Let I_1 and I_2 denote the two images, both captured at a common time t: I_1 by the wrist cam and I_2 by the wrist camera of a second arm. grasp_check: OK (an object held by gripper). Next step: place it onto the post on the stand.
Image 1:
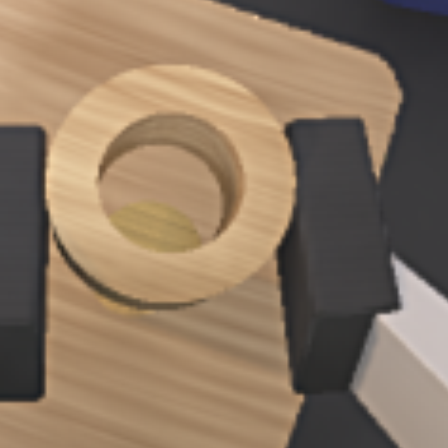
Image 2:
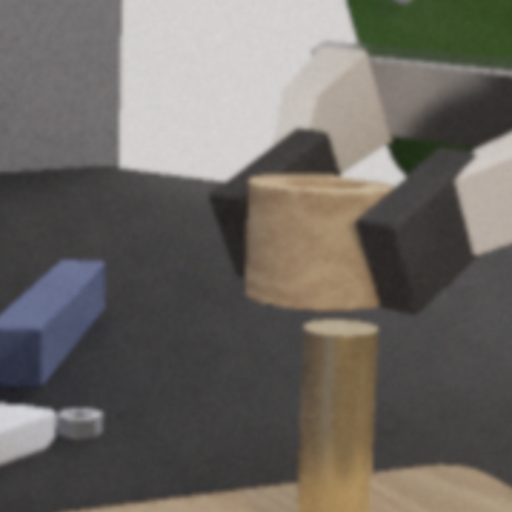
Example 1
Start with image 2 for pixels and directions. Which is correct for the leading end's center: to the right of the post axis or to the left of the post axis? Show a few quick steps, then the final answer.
Leading end at (319, 296), post at (341, 327)
Gap along the axis ≈ 6.3 mm
Pushed straight on, it lands at (318, 330)
Its miss has a component of 23.1 px to the left
Scale that way ≈ 5.54 px/mm
Offset = 23.1 / 5.54 = 4.2 mm
Final answer: Left

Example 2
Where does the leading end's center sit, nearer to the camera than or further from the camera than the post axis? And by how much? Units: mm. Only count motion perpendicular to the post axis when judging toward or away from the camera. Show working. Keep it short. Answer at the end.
Leading end at (319, 296), post at (341, 327)
Gap along the axis ≈ 6.3 mm
Pushed straight on, it lands at (318, 330)
Its miss has a component of 3.7 px nearer to the camera
Scale that way ≈ 1.1 px/mm
Offset = 3.7 / 1.1 = 3.4 mm
Final answer: Nearer, 3.4 mm

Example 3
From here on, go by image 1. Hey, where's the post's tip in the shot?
(148, 252)

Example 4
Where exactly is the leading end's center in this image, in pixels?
(158, 206)

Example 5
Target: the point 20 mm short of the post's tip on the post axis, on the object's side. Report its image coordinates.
(158, 237)

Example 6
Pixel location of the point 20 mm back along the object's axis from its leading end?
(171, 182)

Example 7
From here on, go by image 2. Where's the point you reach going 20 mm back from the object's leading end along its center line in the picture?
(323, 186)

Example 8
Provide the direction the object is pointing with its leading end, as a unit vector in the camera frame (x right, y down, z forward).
[-0.06, 0.99, 0.16]

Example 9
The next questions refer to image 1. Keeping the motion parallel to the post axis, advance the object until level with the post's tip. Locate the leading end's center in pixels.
(155, 212)

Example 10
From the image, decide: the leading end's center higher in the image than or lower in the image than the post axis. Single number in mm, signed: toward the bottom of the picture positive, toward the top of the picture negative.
-5.3

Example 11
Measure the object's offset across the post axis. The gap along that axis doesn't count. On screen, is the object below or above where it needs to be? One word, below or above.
above
